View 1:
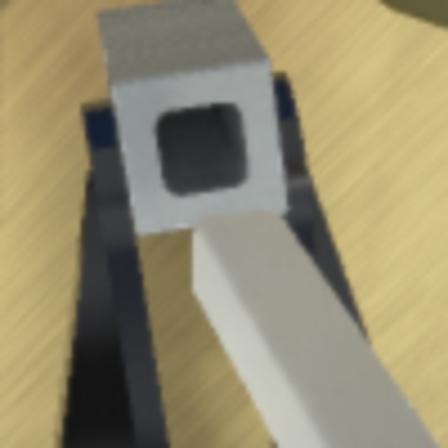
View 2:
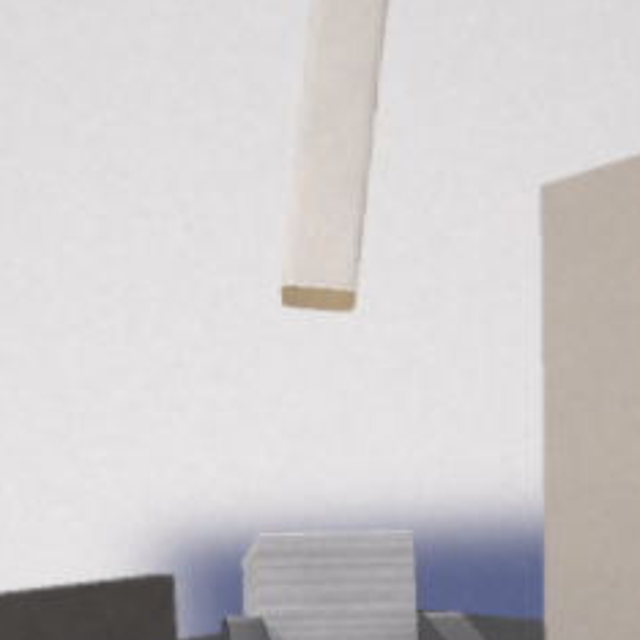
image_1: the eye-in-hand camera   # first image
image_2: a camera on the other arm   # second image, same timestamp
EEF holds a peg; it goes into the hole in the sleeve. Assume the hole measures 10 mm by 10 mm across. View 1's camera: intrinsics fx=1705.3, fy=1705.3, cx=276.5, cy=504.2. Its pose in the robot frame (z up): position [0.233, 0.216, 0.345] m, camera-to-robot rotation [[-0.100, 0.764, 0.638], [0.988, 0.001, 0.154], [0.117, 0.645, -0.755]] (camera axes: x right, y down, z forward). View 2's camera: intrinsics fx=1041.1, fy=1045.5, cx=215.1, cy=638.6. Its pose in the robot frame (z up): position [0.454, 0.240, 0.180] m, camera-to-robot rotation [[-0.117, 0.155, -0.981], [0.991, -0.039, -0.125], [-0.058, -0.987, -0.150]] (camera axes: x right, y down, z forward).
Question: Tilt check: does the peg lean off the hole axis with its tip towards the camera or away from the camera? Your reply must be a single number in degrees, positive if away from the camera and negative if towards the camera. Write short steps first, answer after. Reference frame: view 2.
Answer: Tip at x=318, y=299
30 mm back along its center line: x=345, y=47
If it were straight, that would be at x=309, y=63
The difference has a component of 16.0 px towards the camera
At about 5.19 px/mm, that's 16.0 / 5.19 = 3.1 mm
Its back end leans asin(3.1 / 30) = 6° that way, so its tip points away from the camera
=> 6
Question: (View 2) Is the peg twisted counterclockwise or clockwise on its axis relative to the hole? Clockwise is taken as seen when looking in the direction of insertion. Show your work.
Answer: Across its tip, its midline runs from x=281, y=296 to x=355, y=302
Matched to the hole, that would run from x=281, y=294 to x=354, y=303
So it's rolled about 8° clockwise
=> clockwise
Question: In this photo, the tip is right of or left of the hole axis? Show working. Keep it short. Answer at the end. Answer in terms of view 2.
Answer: Tip at x=318, y=299, hole at x=321, y=544
Gap along the axis ≈ 29.5 mm
Pushed straight in, it lands at x=327, y=540
Its miss has a component of 5.4 px right
Scale that way ≈ 8.35 px/mm
Offset = 5.4 / 8.35 = 0.6 mm
=> right
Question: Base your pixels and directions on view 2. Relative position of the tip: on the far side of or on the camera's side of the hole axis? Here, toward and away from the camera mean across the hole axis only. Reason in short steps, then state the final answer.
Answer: View 2: tip at x=318, y=299, hole at x=321, y=544
View 1: tip at x=237, y=255, hole at x=202, y=149
Let g be the gap along the axis, d the offset away from view 2's camera, and s the offset to the right in view 2
s ≈ 0.7 mm
In view 2 it looks 29.5 mm out along the axis: 0.99 g - 0.17 d = 29.5
In view 1 it looks 10.7 mm out along the axis: 0.28 g - 0.89 d + 0.36 s = 10.7
Solving: g = 29.4 mm, d = -2.5 mm
=> camera's side
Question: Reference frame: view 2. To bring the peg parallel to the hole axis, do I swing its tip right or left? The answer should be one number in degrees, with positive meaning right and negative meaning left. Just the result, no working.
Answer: 8
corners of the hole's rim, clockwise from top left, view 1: x=152, y=113, x=240, y=99, x=251, y=185, x=165, y=199
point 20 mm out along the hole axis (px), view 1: x=221, y=201
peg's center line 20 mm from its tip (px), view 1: x=294, y=348
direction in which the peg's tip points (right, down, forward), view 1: [-0.27, -0.53, 0.80]
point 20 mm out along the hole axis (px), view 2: x=315, y=383
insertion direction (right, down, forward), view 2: [0.03, 1.00, -0.08]
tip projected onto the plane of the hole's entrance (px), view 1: x=207, y=171
